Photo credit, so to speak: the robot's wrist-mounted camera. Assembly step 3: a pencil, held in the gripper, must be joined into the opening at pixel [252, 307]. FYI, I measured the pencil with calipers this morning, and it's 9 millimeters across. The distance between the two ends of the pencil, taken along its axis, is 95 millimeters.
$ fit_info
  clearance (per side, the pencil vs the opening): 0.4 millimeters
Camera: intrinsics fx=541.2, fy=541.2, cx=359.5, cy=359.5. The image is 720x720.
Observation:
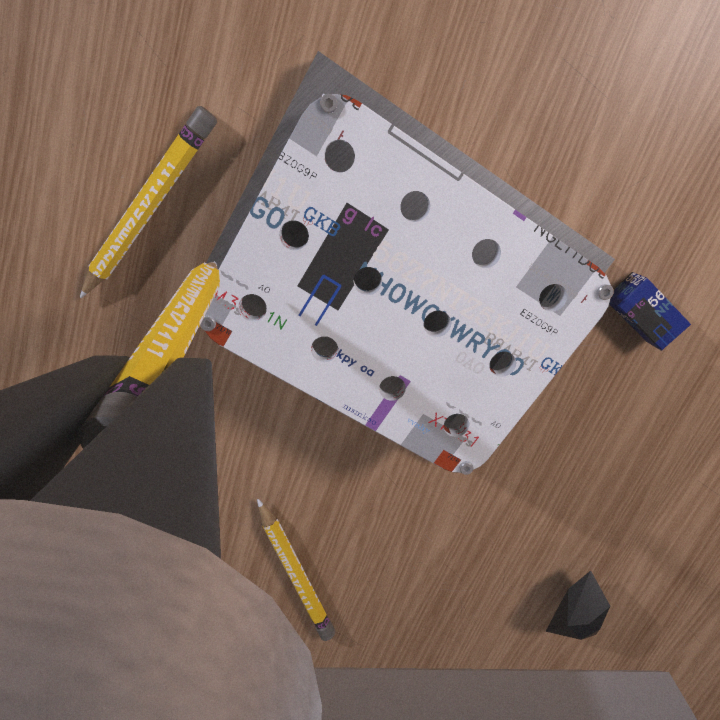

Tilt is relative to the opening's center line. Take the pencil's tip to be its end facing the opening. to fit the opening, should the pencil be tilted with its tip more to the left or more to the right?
right

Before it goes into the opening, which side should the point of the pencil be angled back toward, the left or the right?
It should be angled back toward the right.

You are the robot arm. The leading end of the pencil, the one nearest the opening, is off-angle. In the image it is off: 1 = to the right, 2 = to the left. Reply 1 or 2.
2

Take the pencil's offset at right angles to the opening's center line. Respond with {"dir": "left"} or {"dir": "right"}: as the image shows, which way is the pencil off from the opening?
{"dir": "left"}

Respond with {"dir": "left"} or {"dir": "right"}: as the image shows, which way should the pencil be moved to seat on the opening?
{"dir": "right"}

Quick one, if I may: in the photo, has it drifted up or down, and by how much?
Up, 18 mm

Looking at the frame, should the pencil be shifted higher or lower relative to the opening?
Lower

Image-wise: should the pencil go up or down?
Down

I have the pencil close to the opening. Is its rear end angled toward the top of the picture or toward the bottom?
Bottom

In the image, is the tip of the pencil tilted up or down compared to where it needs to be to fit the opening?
up
